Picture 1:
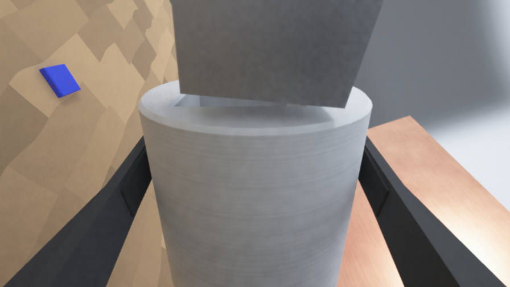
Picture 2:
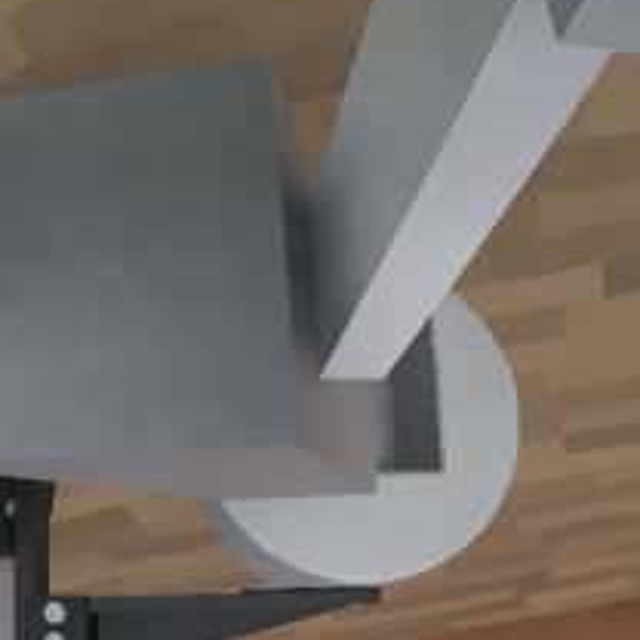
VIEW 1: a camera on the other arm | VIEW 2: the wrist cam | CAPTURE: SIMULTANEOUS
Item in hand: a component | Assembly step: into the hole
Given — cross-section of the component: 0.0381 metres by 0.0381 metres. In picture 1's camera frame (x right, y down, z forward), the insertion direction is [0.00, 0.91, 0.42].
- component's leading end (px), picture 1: (262, 69)
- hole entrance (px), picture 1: (240, 90)
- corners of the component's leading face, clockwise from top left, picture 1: (206, 42), (315, 53), (344, 108), (180, 93)
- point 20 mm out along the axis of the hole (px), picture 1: (239, 31)
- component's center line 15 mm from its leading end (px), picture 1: (269, 11)
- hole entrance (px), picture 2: (359, 390)
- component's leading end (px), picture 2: (291, 413)
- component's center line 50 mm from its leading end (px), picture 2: (252, 383)
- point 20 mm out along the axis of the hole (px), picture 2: (373, 369)
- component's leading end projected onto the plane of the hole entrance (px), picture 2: (287, 422)
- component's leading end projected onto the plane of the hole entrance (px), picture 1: (262, 103)
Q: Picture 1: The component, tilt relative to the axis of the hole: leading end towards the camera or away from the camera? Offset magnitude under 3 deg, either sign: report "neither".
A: away
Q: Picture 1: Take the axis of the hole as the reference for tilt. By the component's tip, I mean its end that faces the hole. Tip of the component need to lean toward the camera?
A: Yes
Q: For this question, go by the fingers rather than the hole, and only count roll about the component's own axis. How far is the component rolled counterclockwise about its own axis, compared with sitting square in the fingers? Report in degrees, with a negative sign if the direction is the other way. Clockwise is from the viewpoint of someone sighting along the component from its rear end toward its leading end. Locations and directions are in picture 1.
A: +1
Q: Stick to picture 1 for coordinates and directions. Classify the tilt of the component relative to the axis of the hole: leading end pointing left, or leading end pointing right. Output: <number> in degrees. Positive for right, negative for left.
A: -5
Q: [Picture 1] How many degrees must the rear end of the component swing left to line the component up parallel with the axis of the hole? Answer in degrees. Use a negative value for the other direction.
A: +5
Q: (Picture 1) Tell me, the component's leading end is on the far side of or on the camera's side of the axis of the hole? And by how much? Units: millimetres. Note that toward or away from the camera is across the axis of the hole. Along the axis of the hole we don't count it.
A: camera's side, 18.0 mm
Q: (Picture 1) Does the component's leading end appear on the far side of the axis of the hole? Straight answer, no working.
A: no
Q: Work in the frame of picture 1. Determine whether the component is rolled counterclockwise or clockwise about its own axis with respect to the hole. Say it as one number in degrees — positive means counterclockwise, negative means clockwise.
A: 0
